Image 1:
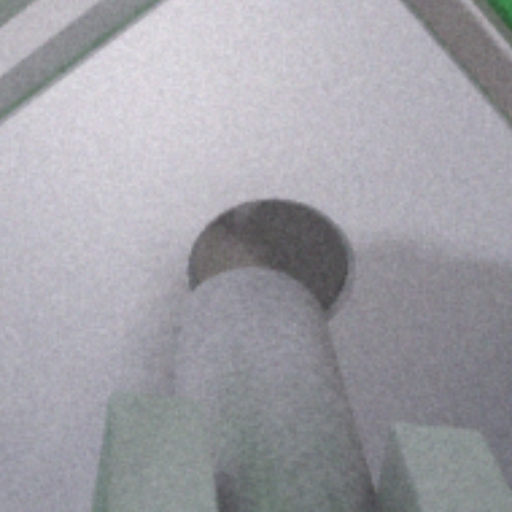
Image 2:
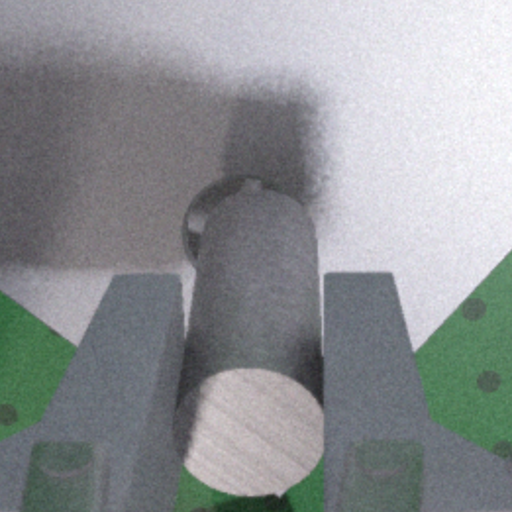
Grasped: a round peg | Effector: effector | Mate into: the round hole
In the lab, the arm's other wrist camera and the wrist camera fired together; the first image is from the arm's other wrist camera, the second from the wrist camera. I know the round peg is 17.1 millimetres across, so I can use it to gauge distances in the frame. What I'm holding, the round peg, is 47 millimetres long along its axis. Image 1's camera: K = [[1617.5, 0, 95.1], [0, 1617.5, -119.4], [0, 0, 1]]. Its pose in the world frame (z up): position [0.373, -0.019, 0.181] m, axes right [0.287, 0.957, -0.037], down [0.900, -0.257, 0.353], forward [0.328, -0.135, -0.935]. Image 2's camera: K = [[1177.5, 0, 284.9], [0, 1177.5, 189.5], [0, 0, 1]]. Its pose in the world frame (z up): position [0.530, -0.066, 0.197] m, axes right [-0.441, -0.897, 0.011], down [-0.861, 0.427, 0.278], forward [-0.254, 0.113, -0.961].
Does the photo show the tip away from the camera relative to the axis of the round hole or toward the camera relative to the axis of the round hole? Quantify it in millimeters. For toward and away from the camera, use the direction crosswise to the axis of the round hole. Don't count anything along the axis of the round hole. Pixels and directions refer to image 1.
away, 1.4 mm
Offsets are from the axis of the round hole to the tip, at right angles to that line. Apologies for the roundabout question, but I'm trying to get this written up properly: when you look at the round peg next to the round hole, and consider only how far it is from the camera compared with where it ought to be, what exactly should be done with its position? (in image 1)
Move it closer to the camera
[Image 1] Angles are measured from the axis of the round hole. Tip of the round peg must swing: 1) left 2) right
2
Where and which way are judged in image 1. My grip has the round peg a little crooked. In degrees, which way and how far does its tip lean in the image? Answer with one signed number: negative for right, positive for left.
3°
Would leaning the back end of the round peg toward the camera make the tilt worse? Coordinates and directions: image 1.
Yes
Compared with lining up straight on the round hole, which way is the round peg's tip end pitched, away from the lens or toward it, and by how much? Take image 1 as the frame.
Away from the lens, 8°
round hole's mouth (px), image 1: (271, 271)
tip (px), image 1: (250, 339)
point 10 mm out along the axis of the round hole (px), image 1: (277, 324)
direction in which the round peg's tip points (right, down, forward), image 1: [0.00, -0.22, 0.98]
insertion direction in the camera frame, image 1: [0.04, -0.35, 0.93]
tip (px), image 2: (259, 242)
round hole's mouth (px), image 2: (243, 234)
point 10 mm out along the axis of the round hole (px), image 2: (241, 255)
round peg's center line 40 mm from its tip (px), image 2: (251, 398)
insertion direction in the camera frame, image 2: [-0.01, -0.28, 0.96]
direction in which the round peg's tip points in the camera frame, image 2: [0.00, -0.41, 0.91]
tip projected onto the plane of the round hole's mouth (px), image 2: (260, 220)
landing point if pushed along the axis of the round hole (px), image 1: (245, 283)
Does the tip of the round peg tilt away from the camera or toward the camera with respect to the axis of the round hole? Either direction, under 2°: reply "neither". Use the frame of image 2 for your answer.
toward
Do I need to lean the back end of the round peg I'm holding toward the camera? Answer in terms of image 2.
Yes.
